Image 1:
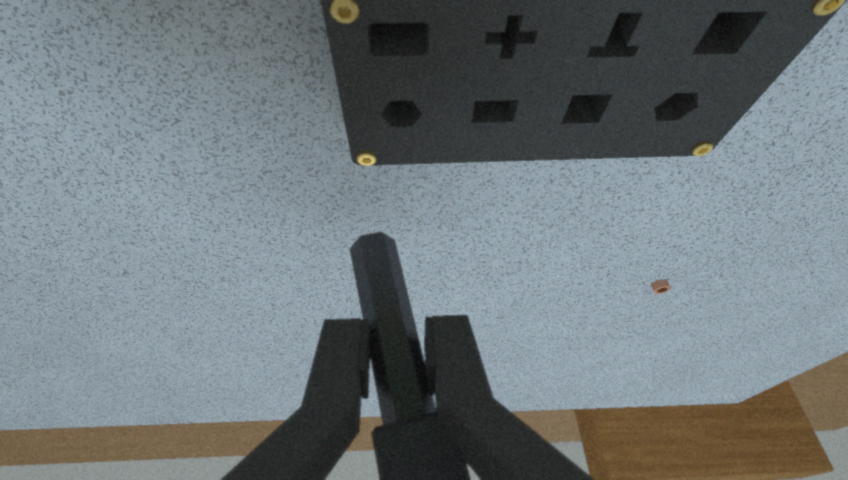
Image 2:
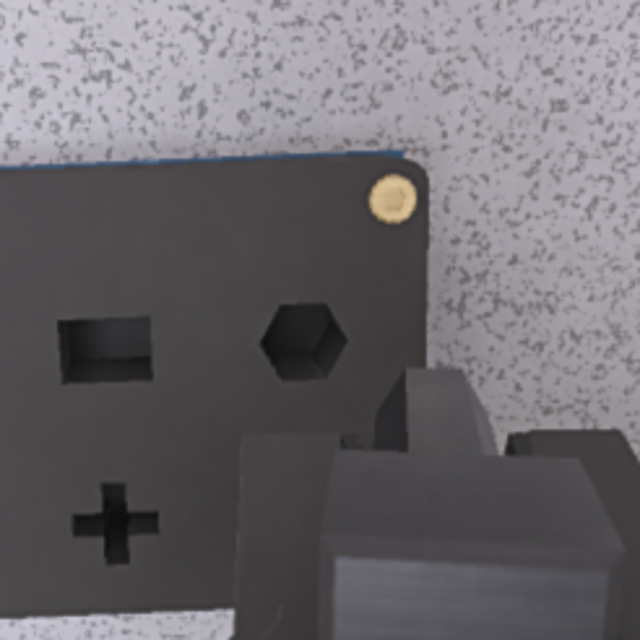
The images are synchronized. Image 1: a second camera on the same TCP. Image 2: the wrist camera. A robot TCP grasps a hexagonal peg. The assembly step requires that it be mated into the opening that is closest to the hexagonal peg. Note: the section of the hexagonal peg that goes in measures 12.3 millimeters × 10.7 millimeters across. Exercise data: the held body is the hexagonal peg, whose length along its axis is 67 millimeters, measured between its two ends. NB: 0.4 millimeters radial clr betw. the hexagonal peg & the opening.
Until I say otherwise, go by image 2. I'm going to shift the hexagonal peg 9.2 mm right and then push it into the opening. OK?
No. That move goes the wrong way. Swing the hexagonal peg's tail end 10.9° right, pivoting on its tip. Shift the hexagonal peg 9.2 mm left. Then slide it straight in.
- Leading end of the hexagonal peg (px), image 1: [371, 241]
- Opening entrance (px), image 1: [401, 114]
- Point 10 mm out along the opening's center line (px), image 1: [402, 139]
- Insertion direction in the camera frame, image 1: [-0.05, -0.88, 0.46]
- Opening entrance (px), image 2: [303, 342]
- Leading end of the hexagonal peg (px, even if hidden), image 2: [431, 413]
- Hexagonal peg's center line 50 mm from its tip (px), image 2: [450, 579]
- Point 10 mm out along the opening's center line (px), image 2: [311, 355]
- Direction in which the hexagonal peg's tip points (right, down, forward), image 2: [0.18, -0.28, 0.94]
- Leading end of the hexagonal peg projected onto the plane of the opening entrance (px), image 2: [365, 341]
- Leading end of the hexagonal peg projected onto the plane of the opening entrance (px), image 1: [372, 114]
